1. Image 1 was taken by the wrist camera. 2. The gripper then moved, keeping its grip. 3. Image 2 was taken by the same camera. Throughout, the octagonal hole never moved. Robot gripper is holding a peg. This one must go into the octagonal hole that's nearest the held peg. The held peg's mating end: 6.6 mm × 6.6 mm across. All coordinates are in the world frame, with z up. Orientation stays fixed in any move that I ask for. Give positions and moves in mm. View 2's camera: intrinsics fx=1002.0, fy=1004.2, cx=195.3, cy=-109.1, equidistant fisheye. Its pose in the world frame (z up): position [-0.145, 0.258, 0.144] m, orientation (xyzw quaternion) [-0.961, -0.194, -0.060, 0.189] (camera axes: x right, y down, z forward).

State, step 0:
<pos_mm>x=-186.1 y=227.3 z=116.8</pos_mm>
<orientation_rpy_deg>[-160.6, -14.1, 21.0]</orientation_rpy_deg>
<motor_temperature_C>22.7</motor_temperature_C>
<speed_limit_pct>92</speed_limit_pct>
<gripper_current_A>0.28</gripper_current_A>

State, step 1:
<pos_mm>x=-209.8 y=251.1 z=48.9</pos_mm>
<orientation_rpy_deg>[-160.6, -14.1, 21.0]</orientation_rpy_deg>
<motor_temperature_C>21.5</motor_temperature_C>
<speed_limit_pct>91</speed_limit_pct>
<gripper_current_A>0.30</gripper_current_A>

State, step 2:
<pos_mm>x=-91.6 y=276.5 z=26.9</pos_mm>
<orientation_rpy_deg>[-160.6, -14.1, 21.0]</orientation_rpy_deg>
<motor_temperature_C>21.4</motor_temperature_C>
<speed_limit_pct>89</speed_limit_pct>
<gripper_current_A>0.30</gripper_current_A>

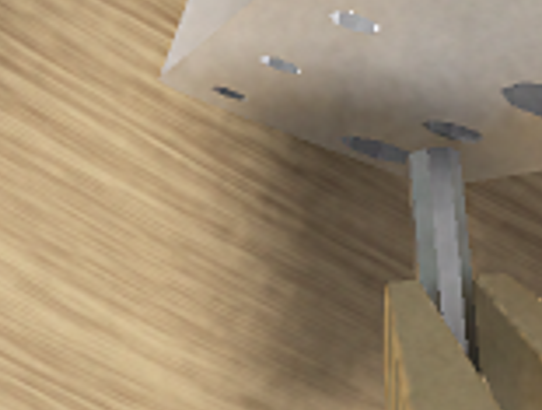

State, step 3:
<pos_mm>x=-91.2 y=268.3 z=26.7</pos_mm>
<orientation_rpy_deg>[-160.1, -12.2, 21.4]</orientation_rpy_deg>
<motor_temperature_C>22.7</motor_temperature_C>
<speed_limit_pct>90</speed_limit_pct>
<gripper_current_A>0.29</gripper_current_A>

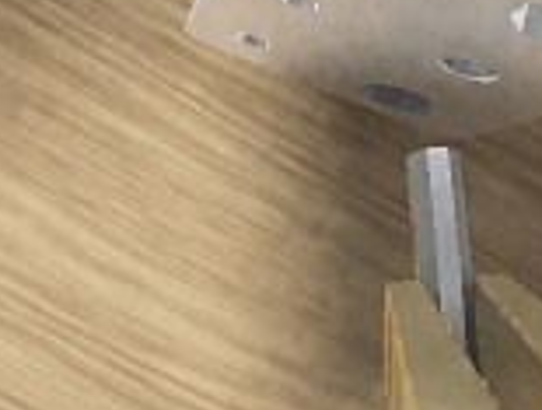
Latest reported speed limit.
90%
